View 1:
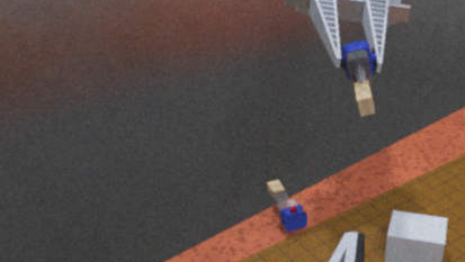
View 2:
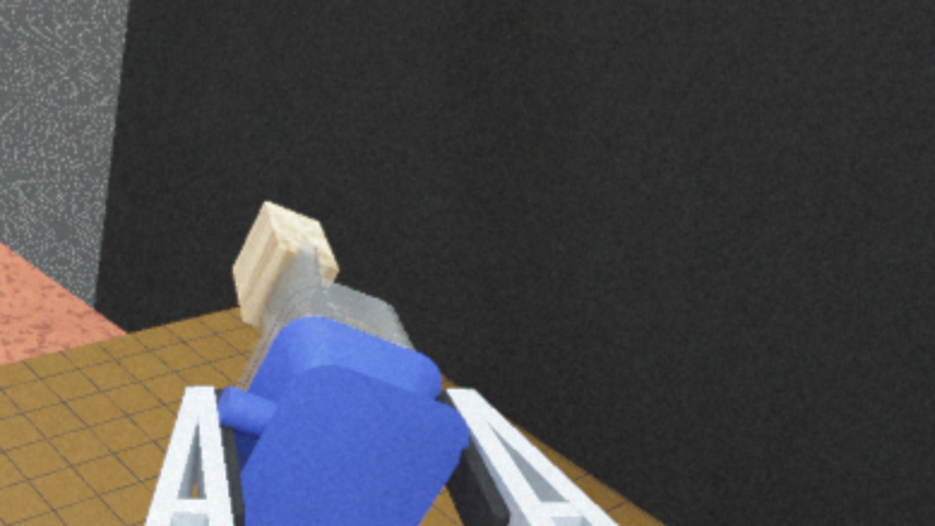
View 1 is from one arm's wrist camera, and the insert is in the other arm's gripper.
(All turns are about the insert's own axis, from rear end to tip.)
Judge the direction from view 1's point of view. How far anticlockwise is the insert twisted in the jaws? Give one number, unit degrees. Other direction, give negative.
22
